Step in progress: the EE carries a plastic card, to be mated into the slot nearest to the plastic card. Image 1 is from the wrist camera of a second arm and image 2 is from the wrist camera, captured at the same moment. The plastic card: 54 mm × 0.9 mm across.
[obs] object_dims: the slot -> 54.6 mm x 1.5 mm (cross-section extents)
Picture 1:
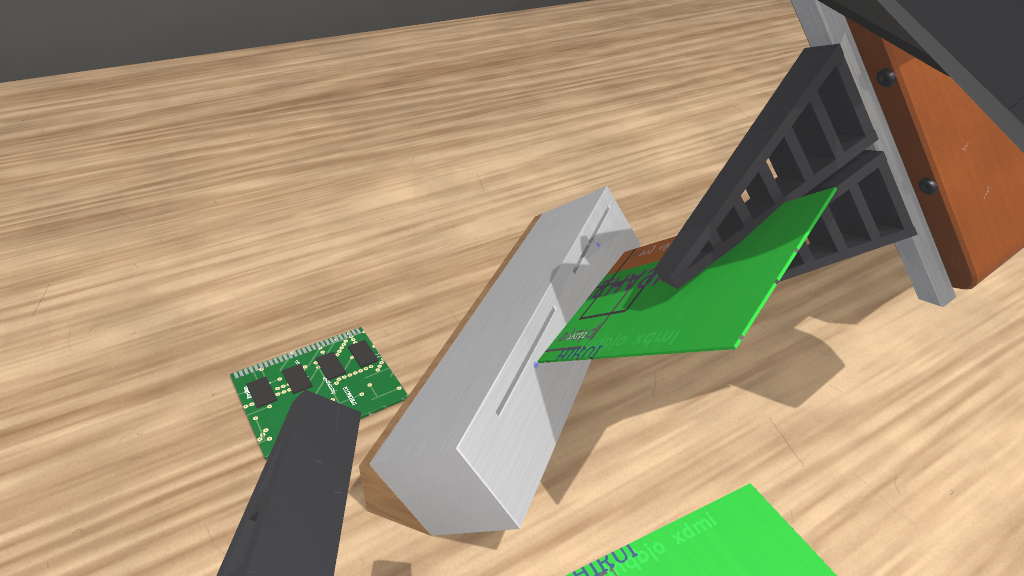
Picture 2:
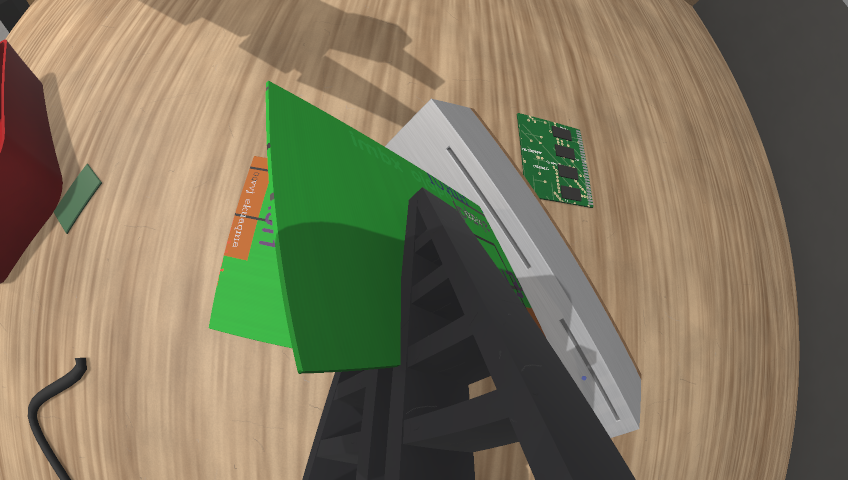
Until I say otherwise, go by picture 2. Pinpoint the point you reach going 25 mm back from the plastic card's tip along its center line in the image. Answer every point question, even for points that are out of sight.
(477, 256)

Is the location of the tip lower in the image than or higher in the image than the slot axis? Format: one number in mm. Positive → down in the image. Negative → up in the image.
+17.5

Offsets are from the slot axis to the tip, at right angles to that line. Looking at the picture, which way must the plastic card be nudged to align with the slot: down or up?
Up

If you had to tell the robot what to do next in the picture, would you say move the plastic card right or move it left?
I'd say move it left.

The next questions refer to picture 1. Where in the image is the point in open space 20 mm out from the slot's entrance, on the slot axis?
(579, 342)

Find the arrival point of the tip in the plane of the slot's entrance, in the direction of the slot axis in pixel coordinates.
(551, 314)

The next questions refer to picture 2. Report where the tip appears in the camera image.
(511, 269)

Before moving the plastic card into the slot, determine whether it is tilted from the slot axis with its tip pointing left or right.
Right

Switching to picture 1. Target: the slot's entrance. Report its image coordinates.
(529, 355)

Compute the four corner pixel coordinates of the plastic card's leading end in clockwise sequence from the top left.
(622, 254), (623, 256), (541, 360), (539, 358)

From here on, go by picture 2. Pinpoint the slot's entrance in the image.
(488, 206)

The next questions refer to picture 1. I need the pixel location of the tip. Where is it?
(583, 304)

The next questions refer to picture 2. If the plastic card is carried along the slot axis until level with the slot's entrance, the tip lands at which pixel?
(523, 258)

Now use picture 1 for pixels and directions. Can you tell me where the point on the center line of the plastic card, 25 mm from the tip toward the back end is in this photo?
(627, 295)

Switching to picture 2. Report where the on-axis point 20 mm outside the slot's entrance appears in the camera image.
(466, 216)

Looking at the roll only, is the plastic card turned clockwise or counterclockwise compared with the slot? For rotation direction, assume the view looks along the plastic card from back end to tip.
Counterclockwise

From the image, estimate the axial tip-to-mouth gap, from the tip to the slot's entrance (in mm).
14.0 mm

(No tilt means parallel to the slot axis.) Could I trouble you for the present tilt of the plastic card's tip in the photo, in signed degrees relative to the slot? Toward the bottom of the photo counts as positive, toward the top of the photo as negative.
+25°

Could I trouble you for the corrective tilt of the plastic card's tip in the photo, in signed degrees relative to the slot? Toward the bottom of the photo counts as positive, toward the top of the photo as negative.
-25°

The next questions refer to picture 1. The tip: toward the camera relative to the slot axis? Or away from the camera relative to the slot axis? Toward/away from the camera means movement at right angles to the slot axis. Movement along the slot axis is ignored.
Away

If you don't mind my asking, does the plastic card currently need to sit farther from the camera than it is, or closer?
closer

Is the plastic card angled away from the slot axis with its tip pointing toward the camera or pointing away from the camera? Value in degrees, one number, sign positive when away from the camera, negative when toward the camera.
+26
